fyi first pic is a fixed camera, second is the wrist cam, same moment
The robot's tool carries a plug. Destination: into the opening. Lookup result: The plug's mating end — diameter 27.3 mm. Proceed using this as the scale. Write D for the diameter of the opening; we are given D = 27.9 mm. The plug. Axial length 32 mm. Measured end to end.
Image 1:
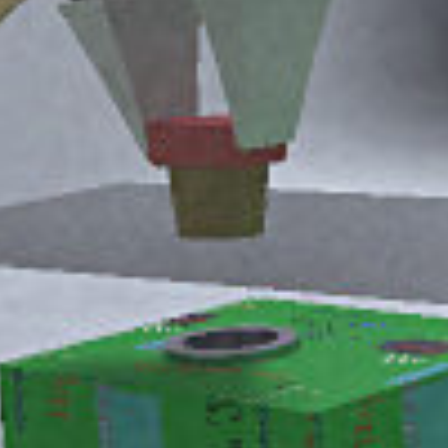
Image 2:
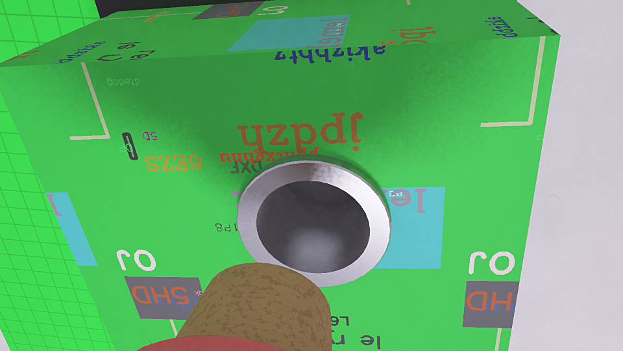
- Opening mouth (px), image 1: (231, 339)
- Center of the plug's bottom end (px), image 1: (220, 234)
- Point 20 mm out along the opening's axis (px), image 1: (226, 268)
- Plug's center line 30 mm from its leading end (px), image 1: (217, 125)
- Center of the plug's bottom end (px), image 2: (267, 309)
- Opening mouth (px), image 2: (312, 229)
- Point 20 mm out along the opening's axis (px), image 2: (300, 288)
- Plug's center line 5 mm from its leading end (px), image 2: (261, 332)
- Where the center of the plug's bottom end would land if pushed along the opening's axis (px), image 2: (294, 212)
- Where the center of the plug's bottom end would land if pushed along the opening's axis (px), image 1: (228, 344)

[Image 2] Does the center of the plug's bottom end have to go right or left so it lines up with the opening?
Right

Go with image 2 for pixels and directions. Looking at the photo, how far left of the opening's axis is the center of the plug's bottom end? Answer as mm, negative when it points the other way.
5.3

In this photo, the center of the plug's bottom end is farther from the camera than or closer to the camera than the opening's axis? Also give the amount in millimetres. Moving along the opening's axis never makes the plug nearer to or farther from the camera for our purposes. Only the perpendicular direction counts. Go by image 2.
Closer, 3.7 mm

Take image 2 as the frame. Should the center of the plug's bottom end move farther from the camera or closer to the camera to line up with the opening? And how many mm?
Farther, 3.7 mm

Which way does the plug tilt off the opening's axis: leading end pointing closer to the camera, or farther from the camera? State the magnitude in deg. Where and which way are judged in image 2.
Closer, 3°

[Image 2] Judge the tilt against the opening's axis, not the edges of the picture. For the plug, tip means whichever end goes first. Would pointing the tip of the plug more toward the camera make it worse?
Yes
